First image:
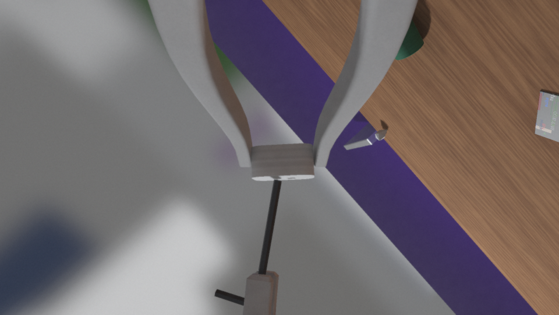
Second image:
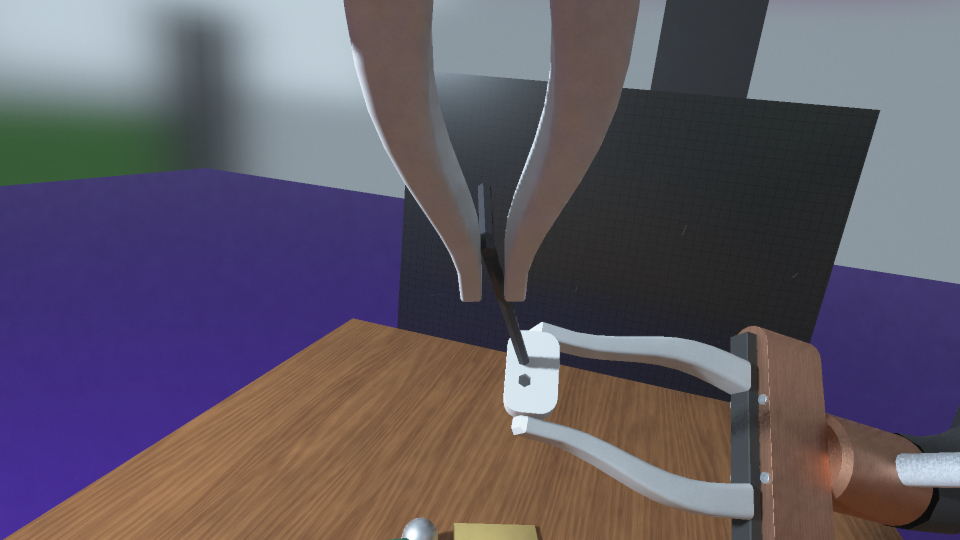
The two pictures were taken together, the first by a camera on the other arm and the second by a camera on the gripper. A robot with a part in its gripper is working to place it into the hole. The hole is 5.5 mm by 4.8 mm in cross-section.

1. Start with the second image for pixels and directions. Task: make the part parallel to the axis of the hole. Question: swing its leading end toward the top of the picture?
Yes
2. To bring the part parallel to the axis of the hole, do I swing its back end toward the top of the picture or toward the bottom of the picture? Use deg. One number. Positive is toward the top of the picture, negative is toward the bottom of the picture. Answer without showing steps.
-14
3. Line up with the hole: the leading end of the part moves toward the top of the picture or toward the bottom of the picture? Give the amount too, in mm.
8 mm down
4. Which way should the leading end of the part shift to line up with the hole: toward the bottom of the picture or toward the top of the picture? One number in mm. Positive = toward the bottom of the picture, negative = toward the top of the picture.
8
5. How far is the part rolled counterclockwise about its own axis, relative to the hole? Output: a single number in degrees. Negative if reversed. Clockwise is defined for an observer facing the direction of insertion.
9
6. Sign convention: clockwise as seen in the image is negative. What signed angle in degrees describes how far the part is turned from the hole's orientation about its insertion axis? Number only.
9
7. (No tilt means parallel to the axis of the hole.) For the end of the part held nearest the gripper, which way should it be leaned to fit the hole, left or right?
right
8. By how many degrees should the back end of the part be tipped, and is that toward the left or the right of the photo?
10°, toward the right.
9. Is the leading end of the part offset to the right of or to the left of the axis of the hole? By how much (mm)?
0 mm
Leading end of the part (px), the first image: [277, 180]
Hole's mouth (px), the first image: [291, 178]
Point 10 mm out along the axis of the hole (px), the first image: [292, 196]
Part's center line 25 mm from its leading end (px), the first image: [270, 225]
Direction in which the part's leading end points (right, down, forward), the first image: [0.17, -0.98, -0.06]
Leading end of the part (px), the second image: [524, 360]
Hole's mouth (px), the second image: [524, 380]
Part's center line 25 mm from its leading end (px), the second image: [513, 328]
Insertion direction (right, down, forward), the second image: [0.03, 0.40, 0.92]
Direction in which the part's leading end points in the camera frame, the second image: [0.21, 0.60, 0.77]
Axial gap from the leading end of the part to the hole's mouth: 1 mm
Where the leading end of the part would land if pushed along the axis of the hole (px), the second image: [523, 361]
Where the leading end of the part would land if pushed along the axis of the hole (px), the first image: [277, 178]
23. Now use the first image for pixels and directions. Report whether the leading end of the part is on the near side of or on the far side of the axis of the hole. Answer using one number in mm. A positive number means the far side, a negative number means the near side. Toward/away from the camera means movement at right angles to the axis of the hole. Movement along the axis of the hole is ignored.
1
